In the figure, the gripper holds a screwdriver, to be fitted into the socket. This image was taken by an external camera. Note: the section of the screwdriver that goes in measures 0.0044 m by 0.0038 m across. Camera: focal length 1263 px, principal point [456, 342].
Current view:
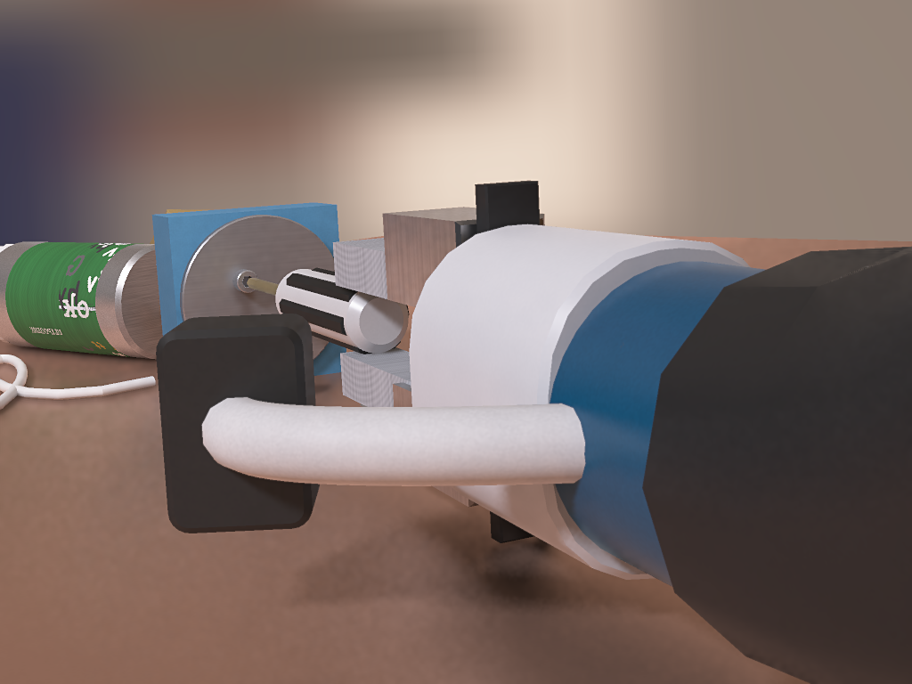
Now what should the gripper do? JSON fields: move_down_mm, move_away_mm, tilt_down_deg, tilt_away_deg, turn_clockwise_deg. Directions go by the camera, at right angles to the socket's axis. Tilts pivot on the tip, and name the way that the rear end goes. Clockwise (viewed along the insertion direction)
{"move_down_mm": 0.0, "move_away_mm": 0.0, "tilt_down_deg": 0, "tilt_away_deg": 0, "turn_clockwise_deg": 0}
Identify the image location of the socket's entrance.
[248, 281]
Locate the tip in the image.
[251, 282]
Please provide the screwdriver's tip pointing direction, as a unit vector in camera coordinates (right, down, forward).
[-0.44, -0.13, 0.89]
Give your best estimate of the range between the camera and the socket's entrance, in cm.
50.5 cm
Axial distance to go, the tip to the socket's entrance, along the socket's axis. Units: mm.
5 mm
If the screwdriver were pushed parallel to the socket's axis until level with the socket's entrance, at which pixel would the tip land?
[248, 281]
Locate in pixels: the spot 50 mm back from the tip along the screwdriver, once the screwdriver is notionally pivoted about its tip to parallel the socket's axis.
[293, 295]
